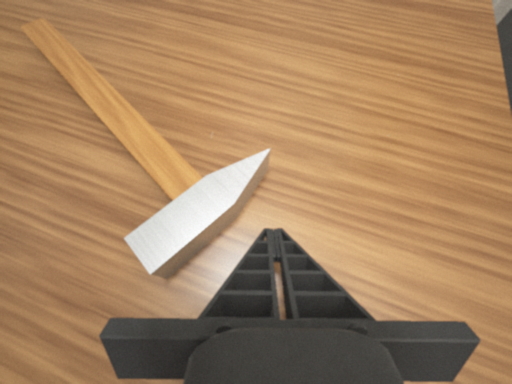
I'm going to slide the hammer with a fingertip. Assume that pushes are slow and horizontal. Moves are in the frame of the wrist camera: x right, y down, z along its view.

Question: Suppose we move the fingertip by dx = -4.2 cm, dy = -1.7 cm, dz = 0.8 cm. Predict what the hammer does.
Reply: It slides along with almost no turn.

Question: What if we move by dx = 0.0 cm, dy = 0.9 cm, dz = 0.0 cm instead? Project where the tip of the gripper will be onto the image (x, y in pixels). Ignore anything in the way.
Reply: (273, 248)

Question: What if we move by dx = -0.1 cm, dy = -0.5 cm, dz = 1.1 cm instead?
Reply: (270, 218)

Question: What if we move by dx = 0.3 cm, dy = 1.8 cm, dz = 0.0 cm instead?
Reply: (279, 265)

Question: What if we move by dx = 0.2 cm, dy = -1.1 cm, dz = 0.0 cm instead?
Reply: (275, 210)
